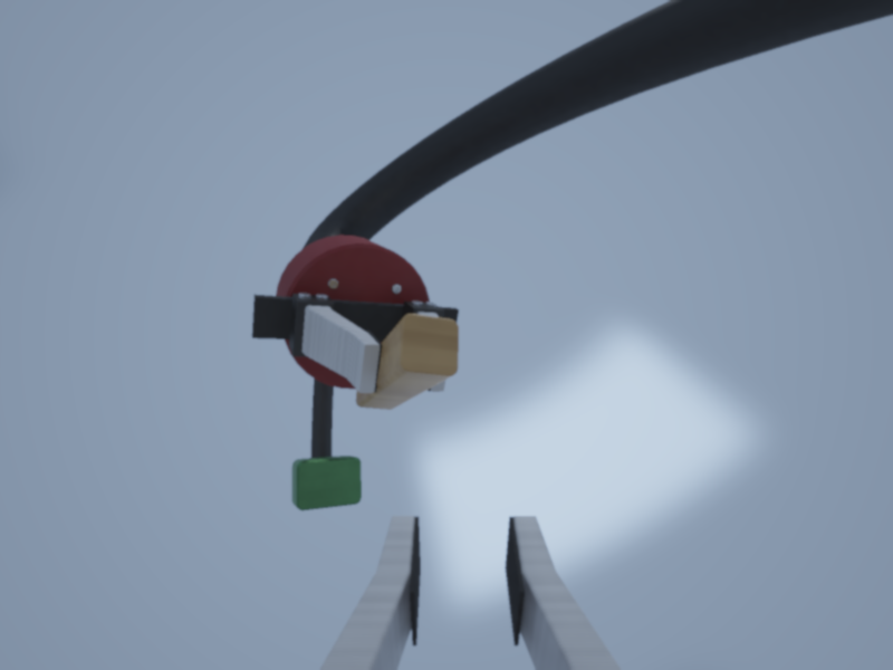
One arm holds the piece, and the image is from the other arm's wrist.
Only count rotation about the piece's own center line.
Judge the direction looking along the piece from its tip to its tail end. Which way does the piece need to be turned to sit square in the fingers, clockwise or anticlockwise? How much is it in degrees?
anticlockwise, 7 degrees
